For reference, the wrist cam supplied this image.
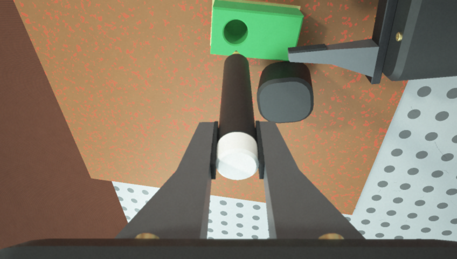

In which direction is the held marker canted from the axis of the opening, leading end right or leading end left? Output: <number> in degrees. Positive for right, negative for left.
0

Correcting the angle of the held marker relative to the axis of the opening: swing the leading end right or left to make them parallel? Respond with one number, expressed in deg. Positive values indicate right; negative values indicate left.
0

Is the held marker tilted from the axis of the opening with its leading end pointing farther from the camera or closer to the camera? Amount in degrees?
0°

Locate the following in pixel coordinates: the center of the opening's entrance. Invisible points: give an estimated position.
(235, 32)

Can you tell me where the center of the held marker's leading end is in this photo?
(236, 51)

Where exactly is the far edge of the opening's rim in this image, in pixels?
(236, 44)

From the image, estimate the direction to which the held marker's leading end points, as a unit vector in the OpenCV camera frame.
[0.02, -0.60, 0.80]

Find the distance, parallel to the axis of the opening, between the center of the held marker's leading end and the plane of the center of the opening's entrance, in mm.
Can't tell exactly at this size: about 25 to 48 mm. A closer look would settle it.

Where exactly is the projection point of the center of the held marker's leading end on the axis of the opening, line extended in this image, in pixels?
(236, 48)

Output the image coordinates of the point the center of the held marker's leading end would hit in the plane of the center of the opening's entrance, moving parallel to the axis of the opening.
(236, 34)
